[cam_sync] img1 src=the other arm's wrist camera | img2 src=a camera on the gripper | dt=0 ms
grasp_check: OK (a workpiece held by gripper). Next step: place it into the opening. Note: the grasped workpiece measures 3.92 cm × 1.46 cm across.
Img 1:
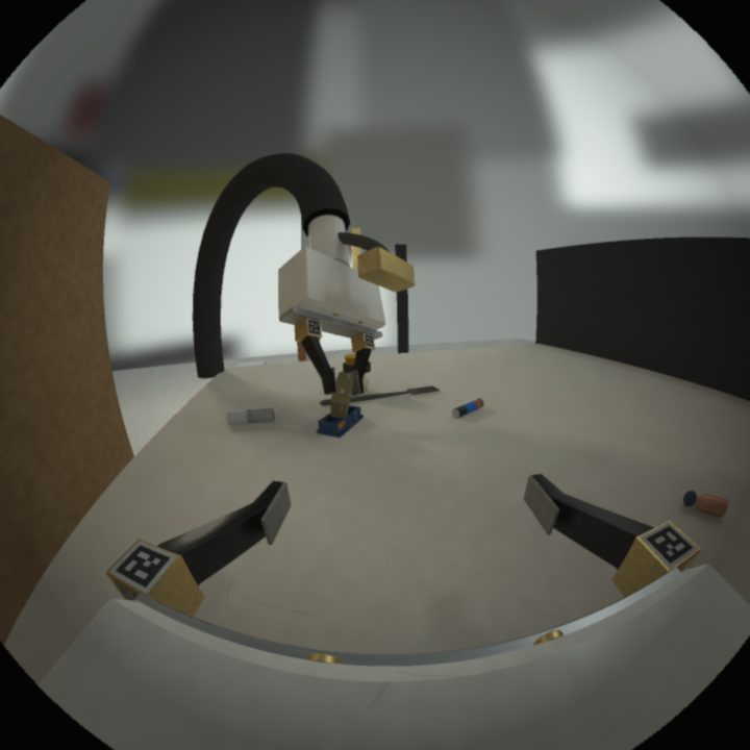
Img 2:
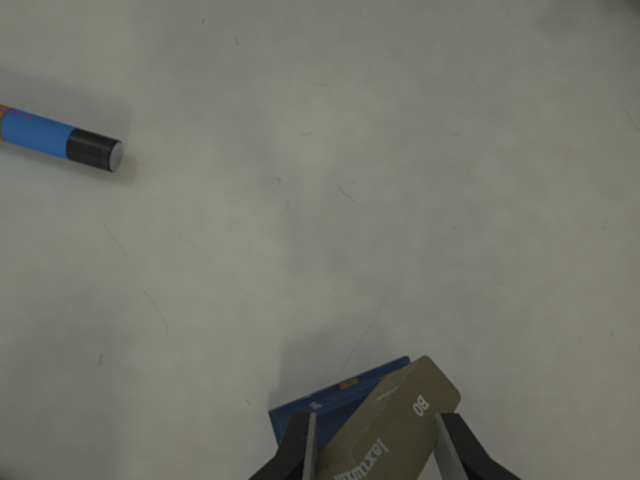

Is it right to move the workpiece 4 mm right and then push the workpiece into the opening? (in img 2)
No. Swing the workpiece's back end 17° left and 25° down in the image, pivoting on its leading end. Roll it 17° clockwise, as seen from its back end. Then make that move, and guide it straight in.

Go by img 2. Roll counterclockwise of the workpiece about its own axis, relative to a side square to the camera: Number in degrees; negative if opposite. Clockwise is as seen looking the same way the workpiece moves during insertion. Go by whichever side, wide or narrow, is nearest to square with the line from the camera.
22

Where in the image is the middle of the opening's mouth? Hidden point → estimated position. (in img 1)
(340, 413)

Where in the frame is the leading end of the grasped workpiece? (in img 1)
(342, 401)

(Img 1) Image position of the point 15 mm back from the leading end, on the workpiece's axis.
(342, 391)

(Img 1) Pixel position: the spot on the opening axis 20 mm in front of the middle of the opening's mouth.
(338, 393)

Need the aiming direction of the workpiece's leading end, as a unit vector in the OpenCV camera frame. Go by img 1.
[-0.11, 0.73, 0.68]

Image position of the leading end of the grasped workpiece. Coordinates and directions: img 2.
(365, 442)

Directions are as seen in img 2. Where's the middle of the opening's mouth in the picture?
(364, 429)

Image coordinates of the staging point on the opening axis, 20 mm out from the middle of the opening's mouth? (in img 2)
(392, 448)

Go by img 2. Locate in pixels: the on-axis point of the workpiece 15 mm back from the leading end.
(399, 426)

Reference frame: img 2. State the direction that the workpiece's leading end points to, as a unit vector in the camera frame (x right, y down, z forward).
[-0.48, 0.59, 0.65]

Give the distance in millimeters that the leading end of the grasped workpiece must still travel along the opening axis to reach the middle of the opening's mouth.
11 mm

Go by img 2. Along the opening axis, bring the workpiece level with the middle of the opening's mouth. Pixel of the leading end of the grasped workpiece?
(352, 432)

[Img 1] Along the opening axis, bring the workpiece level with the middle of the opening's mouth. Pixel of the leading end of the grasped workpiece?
(342, 412)
